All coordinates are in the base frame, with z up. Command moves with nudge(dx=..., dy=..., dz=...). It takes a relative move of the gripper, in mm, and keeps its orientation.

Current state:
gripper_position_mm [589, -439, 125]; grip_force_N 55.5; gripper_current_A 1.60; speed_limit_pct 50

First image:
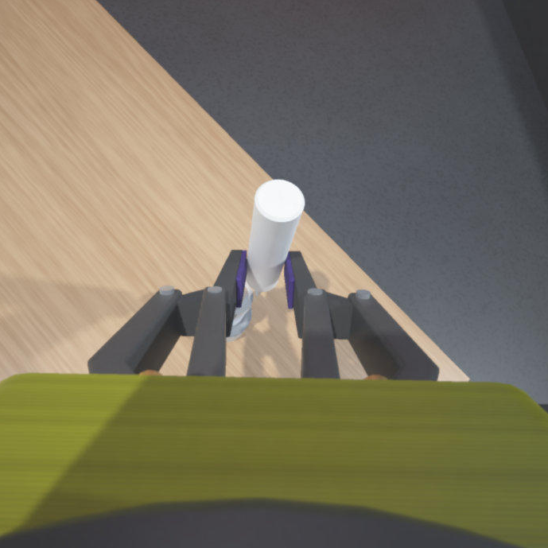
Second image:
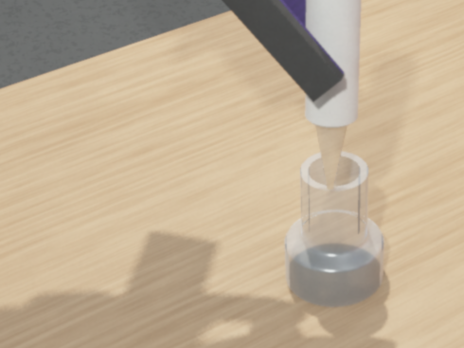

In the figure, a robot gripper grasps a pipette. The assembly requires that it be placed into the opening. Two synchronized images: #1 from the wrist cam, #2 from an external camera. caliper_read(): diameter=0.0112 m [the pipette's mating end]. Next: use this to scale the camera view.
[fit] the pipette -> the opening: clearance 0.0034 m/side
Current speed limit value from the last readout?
50%
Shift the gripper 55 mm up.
nudge(dx=0, dy=0, dz=55)
